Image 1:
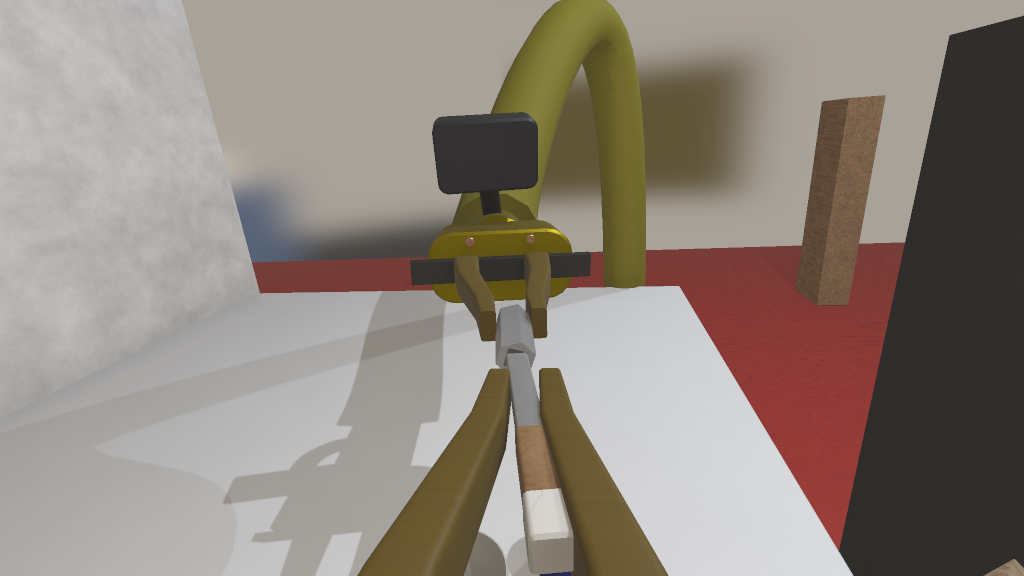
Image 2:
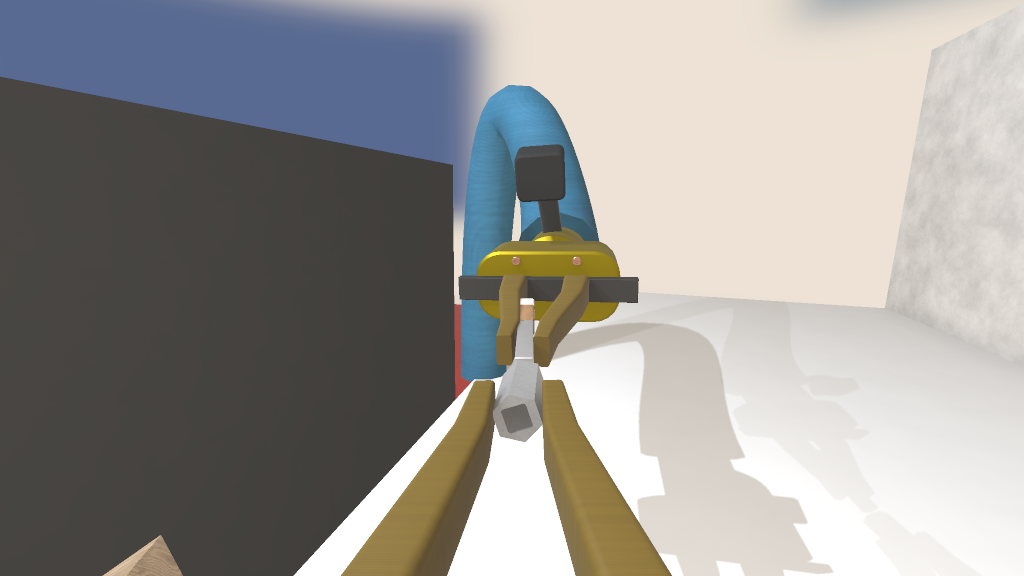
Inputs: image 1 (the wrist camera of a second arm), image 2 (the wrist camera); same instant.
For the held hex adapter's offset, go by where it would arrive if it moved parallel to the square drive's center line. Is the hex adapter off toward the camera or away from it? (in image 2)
away
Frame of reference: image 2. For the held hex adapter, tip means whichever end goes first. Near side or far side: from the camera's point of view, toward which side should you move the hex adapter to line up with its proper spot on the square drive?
Near side
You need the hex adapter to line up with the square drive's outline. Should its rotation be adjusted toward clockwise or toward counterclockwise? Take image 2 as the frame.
It should be adjusted toward clockwise.
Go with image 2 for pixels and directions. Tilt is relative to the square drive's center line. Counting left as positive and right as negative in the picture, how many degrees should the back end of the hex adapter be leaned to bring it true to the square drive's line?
-3°
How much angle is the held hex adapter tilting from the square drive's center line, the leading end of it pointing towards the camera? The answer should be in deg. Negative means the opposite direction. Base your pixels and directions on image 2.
-6
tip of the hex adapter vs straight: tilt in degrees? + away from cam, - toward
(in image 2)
+6°
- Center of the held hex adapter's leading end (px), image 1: [515, 359]
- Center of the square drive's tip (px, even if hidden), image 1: [517, 361]
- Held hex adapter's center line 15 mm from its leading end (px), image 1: [514, 337]
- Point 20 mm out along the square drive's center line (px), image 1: [512, 337]
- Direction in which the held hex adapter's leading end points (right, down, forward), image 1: [0.03, 0.36, -0.93]
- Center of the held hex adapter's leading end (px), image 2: [524, 378]
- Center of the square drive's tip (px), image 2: [524, 366]
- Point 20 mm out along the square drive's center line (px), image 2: [523, 395]
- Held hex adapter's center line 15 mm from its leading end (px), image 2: [521, 396]
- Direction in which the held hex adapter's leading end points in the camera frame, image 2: [0.09, -0.15, 0.98]
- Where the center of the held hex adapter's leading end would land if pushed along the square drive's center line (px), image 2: [524, 371]
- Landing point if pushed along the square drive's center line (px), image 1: [517, 366]
